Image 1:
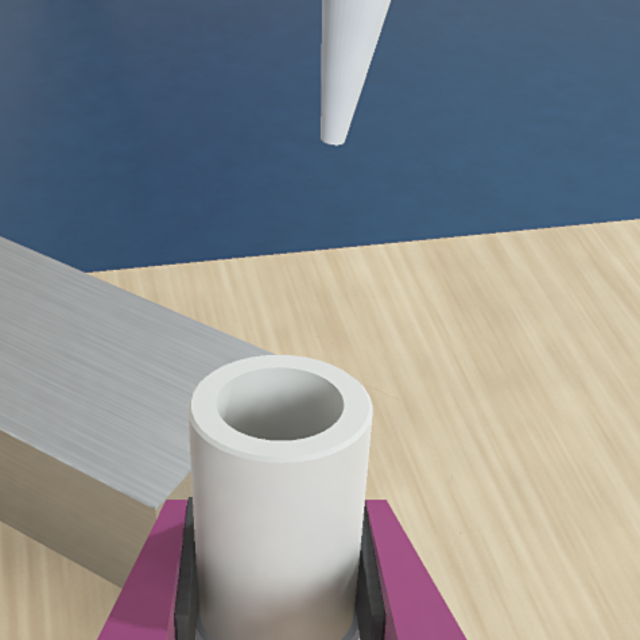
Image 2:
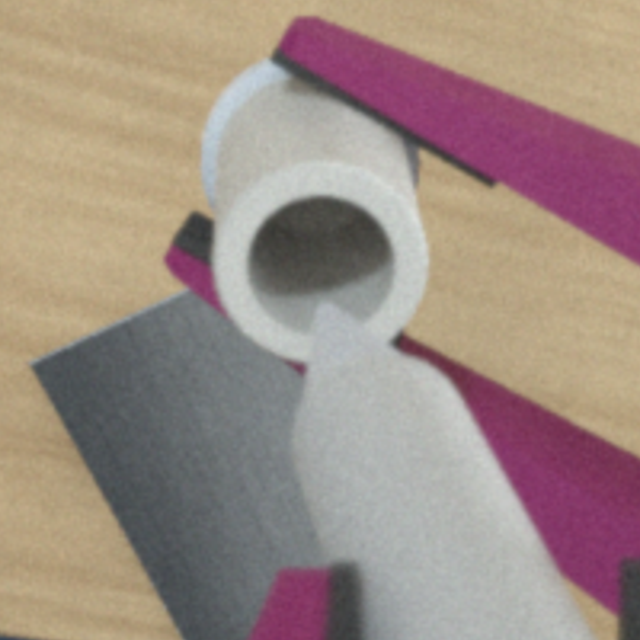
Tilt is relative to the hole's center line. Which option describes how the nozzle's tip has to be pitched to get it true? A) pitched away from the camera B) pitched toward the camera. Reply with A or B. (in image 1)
B
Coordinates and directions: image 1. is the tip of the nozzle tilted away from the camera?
yes
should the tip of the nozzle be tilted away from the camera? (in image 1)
no
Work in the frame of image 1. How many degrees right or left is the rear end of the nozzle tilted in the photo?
6° right.
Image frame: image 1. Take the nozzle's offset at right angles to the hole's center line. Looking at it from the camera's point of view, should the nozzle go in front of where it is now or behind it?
front
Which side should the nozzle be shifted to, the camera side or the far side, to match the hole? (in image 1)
The camera side, 3.1 mm.
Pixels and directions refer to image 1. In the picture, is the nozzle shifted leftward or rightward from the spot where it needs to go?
It's shifted rightward.
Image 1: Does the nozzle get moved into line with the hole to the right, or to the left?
left
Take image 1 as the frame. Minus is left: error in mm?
4.2 mm
